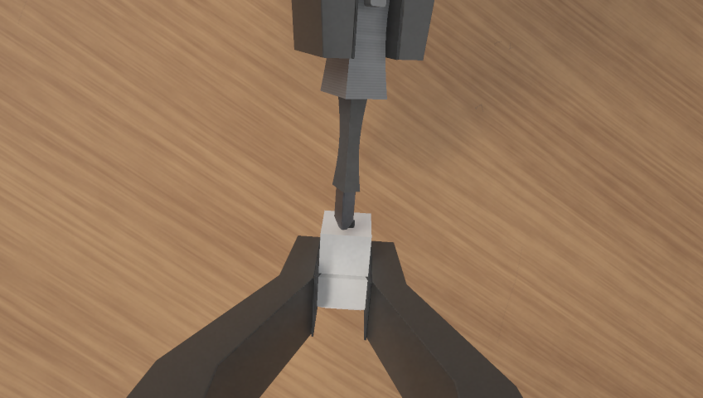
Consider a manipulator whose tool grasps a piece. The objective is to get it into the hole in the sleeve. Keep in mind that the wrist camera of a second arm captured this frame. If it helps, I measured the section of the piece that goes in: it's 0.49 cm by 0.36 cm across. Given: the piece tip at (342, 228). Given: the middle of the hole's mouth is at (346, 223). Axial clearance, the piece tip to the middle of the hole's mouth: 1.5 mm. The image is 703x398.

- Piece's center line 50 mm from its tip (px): (357, 26)
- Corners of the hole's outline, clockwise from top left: (339, 218), (354, 219), (354, 228), (338, 227)
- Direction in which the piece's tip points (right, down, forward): [-0.07, 0.95, 0.32]
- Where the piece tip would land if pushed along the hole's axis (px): (342, 233)
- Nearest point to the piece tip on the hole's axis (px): (347, 218)
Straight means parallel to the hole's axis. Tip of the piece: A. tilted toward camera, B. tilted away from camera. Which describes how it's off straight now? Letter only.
A
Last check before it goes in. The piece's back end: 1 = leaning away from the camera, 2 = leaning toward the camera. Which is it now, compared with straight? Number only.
1
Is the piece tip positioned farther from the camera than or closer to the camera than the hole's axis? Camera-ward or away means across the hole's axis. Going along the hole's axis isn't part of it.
Closer
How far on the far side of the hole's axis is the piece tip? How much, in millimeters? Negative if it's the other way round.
-6.3
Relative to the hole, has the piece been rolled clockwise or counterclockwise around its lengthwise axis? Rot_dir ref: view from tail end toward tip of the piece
Counterclockwise
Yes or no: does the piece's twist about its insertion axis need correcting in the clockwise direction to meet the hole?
Yes
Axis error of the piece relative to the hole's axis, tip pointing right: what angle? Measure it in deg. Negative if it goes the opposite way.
0
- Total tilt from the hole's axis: 5 degrees
